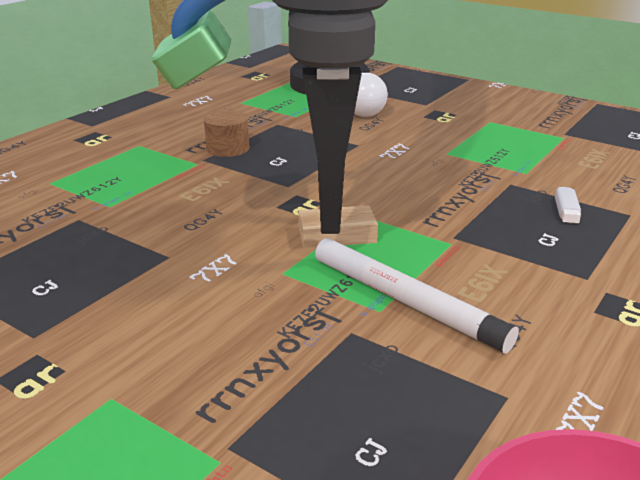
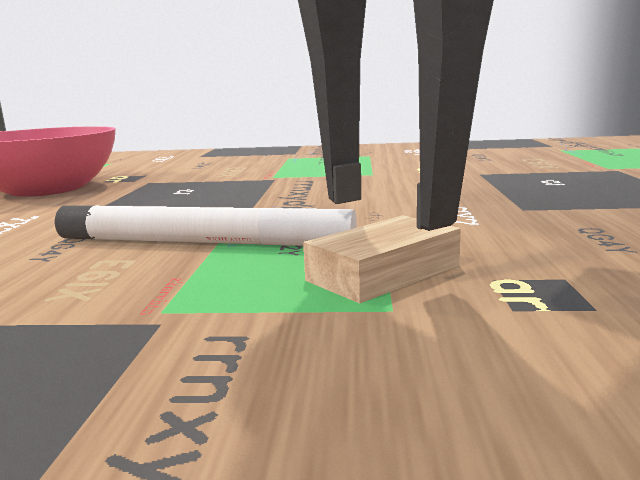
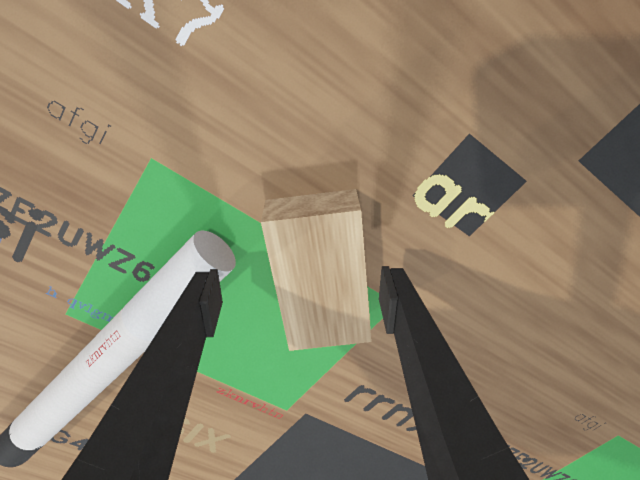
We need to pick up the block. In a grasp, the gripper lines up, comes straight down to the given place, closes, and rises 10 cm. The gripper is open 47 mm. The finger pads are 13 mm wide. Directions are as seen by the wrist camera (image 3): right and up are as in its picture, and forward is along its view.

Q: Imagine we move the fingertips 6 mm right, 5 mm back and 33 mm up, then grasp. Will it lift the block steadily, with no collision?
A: No
